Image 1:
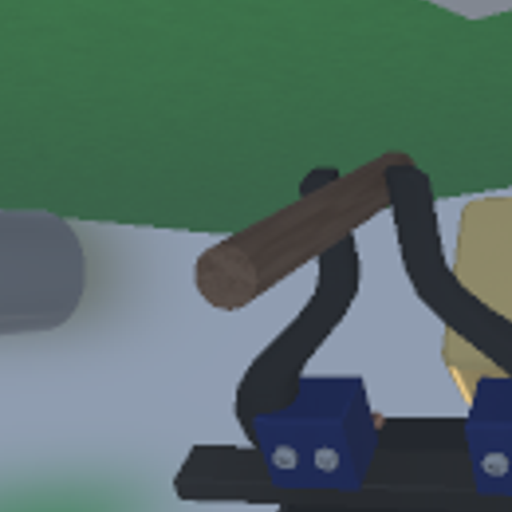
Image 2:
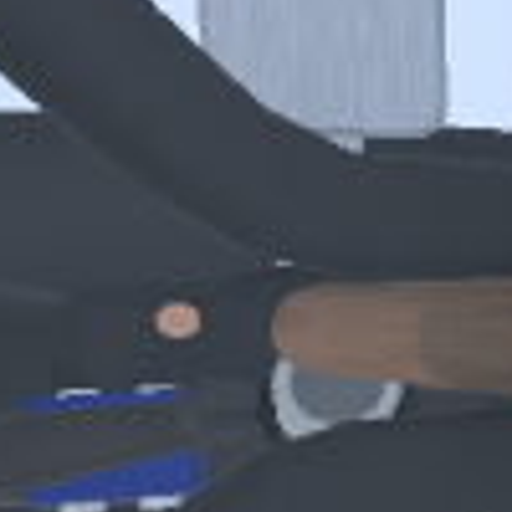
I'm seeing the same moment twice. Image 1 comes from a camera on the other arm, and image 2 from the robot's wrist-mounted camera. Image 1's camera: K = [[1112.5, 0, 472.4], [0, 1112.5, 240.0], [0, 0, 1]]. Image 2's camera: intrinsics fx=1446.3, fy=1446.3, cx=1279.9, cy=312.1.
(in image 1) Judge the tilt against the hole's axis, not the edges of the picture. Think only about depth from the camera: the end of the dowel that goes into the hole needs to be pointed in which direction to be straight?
Away from the camera
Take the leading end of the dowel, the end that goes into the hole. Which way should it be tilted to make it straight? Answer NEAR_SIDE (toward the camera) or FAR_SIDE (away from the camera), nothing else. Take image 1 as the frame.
FAR_SIDE
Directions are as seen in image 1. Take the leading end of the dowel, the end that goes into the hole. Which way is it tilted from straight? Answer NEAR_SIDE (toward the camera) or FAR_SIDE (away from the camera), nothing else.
NEAR_SIDE
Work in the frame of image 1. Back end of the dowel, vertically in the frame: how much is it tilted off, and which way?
14°, up
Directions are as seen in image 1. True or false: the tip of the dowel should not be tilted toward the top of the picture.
False
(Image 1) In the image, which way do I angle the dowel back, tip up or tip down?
Tip up
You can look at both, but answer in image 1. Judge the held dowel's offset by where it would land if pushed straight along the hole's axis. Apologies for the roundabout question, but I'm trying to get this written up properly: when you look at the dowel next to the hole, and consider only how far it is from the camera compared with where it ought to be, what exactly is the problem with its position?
It's too close to the camera
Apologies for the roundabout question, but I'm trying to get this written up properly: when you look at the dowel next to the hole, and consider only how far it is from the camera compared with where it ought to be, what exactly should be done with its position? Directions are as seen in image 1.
Move it farther from the camera
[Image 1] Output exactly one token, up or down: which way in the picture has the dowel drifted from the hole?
down
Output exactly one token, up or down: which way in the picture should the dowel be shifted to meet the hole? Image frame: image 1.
up
